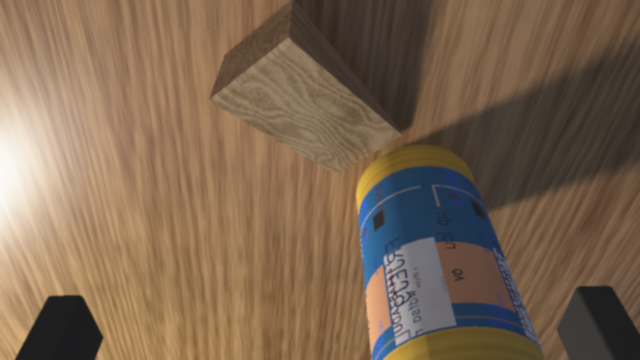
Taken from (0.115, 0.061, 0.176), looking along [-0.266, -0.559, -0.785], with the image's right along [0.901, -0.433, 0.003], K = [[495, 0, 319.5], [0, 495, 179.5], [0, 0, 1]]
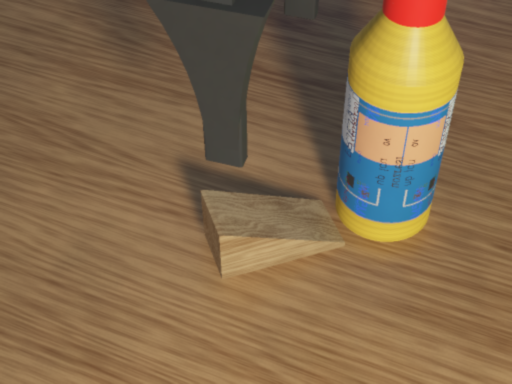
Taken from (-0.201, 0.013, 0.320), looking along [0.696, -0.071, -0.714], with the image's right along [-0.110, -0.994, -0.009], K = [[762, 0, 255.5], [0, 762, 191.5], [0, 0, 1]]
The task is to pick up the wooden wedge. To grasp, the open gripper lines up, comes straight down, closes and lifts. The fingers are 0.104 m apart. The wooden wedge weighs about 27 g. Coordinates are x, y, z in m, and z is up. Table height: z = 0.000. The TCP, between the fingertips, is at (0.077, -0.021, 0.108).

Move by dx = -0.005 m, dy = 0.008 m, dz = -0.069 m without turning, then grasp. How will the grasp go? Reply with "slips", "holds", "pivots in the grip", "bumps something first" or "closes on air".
closes on air
